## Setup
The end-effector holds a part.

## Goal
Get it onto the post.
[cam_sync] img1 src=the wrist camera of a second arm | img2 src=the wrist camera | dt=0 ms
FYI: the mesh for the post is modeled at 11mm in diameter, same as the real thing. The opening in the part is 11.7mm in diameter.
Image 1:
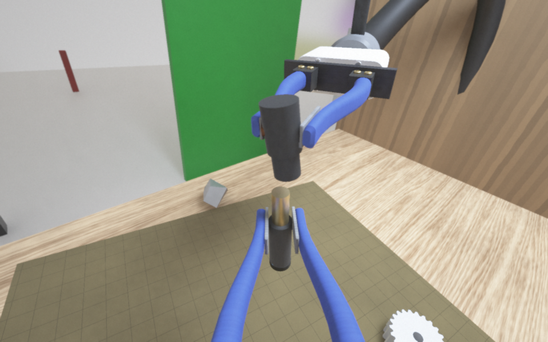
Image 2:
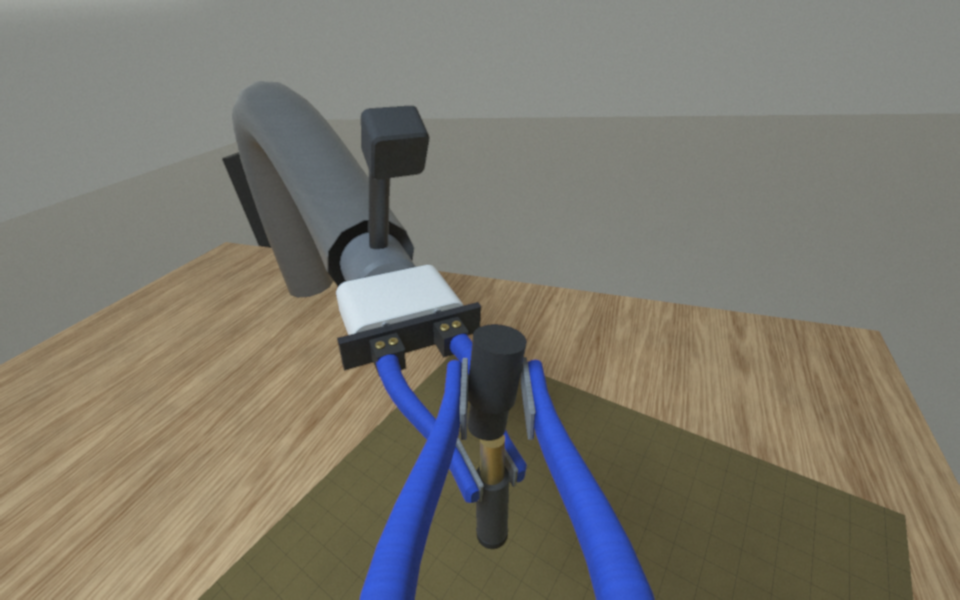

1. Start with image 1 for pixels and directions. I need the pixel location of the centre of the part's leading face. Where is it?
(287, 174)
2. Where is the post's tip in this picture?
(280, 192)
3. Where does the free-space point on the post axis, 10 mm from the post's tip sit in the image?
(280, 178)
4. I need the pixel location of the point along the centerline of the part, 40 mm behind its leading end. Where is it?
(279, 107)
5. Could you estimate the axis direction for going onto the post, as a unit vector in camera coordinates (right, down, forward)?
[0.01, 0.82, 0.58]
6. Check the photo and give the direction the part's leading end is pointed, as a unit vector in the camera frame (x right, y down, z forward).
[0.13, 0.82, 0.55]
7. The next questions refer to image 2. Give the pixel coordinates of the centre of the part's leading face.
(486, 426)
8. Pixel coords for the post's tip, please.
(492, 437)
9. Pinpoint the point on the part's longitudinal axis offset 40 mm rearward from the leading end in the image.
(498, 346)
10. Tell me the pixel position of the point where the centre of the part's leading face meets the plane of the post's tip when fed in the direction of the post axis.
(486, 445)
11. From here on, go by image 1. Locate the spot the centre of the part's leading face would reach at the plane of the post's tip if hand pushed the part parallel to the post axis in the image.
(287, 189)
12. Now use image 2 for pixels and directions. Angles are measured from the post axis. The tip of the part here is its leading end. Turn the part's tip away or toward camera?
away
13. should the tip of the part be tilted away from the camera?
yes
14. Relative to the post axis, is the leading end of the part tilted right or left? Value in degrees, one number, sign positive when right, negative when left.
-7
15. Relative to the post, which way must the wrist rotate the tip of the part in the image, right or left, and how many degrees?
Right, 7 degrees
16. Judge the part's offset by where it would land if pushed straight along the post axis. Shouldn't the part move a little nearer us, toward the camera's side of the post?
No
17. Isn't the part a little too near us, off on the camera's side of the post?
Yes
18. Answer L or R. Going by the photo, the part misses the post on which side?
L
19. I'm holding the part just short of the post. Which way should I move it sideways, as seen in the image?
Right.
